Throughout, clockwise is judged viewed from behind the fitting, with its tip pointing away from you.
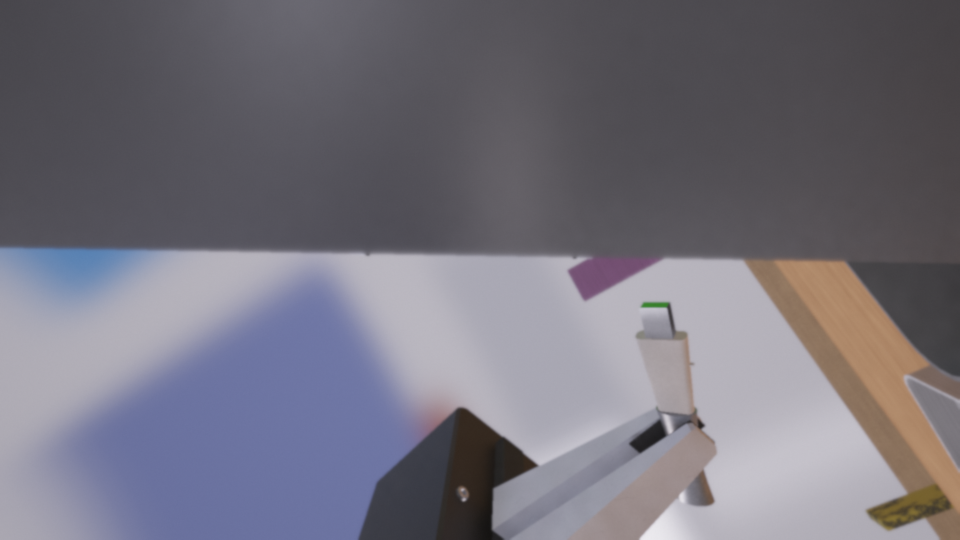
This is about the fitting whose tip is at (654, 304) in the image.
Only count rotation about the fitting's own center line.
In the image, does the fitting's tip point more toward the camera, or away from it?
Toward

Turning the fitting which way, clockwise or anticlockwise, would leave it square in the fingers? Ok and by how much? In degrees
Clockwise, 30°
